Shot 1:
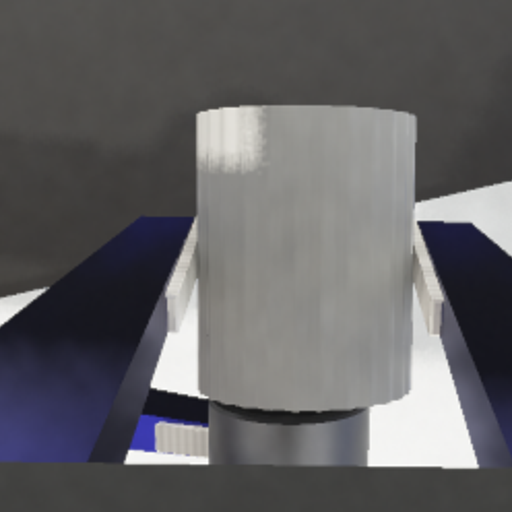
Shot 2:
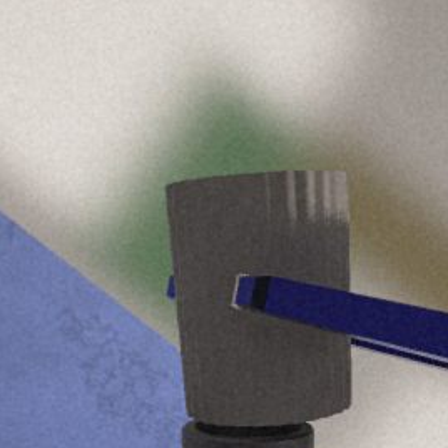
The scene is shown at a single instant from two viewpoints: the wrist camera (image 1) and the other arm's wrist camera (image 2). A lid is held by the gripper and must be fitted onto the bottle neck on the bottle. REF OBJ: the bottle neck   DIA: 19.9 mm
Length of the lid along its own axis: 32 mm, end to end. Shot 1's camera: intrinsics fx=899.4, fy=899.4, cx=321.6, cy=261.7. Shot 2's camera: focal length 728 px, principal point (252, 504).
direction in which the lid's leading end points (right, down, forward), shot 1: [-0.01, 1.00, 0.06]
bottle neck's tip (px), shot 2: (248, 425)
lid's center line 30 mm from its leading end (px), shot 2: (256, 194)
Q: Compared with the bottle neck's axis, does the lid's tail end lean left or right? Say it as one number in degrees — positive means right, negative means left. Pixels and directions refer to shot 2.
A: -4
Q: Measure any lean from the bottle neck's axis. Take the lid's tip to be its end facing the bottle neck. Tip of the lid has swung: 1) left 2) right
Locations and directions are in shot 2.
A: 2
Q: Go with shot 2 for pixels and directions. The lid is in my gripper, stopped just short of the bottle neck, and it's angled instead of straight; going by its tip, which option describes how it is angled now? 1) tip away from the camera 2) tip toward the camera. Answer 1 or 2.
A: 1
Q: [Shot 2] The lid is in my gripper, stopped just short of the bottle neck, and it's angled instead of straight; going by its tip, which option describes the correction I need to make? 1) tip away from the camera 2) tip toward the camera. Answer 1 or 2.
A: 2
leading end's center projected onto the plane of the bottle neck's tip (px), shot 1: (304, 406)
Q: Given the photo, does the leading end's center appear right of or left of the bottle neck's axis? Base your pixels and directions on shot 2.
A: right
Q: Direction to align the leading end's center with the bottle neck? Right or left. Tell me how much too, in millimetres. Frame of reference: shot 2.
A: left, 3 mm
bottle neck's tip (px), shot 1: (289, 395)
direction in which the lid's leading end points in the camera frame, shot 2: [0.06, 0.94, 0.34]
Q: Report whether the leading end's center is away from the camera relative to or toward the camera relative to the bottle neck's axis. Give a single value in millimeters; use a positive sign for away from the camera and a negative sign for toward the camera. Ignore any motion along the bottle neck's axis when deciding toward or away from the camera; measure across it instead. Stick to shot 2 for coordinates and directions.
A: 3
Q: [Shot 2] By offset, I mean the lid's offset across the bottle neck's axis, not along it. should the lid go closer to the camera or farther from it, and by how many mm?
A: closer to the camera, 3 mm
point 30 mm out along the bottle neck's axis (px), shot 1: (293, 150)
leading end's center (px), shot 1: (304, 387)
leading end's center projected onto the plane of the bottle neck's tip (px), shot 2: (268, 421)
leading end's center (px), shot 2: (268, 406)
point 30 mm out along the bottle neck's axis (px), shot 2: (249, 210)
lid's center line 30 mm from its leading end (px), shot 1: (306, 132)
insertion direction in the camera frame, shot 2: [-0.01, 0.95, 0.30]
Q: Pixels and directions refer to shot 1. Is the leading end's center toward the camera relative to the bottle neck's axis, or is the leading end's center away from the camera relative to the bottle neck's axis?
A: toward
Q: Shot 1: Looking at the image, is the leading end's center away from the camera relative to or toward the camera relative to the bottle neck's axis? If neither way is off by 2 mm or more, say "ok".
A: toward
